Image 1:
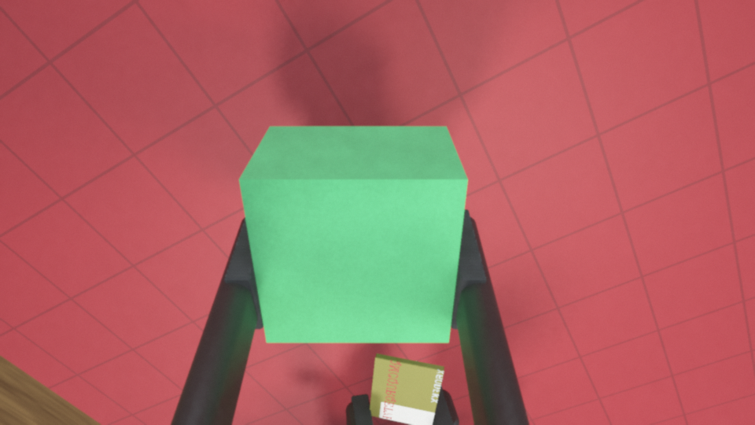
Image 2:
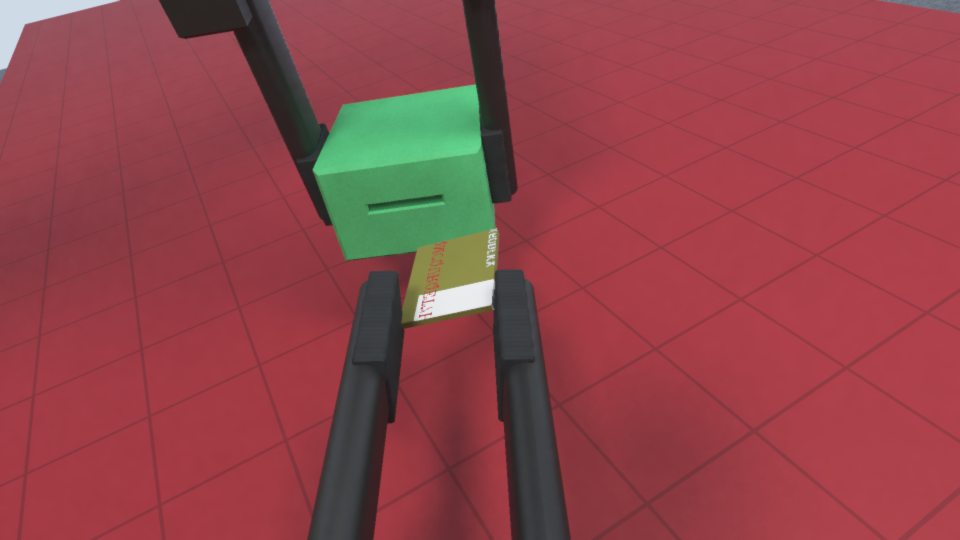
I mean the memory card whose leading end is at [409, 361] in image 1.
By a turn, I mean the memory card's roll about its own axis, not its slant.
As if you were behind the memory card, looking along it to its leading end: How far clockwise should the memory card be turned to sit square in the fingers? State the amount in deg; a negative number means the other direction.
19
